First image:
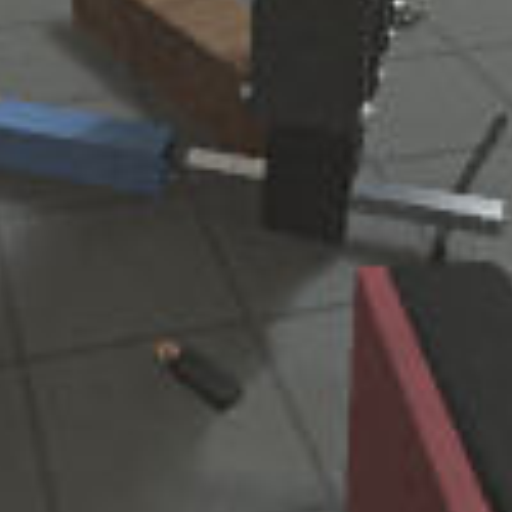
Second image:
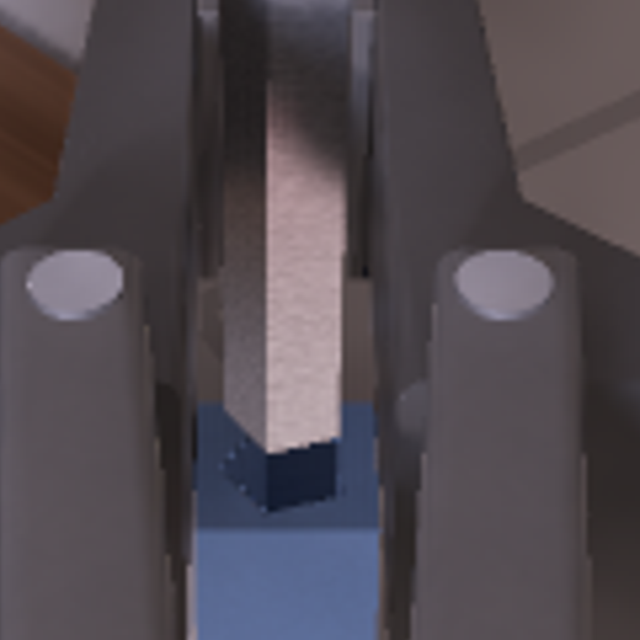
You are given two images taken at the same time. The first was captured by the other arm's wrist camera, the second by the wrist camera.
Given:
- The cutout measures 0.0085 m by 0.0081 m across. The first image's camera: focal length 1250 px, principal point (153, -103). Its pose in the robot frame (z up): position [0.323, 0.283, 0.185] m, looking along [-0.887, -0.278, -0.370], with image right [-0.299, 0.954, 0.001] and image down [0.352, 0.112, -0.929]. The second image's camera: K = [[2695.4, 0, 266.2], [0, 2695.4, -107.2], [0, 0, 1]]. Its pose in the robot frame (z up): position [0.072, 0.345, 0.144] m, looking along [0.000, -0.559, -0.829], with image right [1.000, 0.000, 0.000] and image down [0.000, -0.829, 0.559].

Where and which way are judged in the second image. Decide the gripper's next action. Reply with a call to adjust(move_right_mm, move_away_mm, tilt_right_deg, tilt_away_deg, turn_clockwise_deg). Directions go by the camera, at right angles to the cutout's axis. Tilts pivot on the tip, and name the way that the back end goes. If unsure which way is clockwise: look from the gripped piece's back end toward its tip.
adjust(0.0, 0.1, 0, 0, 0)
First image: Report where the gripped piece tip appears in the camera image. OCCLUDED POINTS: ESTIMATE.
(187, 164)
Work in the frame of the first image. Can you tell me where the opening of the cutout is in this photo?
(168, 161)
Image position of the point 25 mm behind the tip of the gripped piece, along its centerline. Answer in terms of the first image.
(288, 182)
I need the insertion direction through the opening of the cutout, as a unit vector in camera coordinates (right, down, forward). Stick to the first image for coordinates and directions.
[-0.95, -0.11, 0.28]
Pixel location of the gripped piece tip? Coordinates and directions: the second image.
(286, 415)
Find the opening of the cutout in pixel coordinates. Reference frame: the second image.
(286, 465)
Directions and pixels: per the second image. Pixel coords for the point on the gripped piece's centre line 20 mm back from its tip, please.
(288, 189)
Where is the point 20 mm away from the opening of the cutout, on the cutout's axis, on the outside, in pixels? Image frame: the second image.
(287, 245)
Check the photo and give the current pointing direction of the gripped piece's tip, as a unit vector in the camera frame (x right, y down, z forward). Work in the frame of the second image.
[0.00, 0.83, 0.56]
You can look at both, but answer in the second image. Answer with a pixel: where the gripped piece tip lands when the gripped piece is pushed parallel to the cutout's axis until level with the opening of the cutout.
(286, 466)
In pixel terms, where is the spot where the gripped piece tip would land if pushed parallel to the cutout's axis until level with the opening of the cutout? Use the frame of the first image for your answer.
(168, 161)
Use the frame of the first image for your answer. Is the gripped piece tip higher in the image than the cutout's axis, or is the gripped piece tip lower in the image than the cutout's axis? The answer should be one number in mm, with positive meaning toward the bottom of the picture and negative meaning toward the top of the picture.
0.0
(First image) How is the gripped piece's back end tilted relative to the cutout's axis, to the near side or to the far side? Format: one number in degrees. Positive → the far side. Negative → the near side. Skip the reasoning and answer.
0
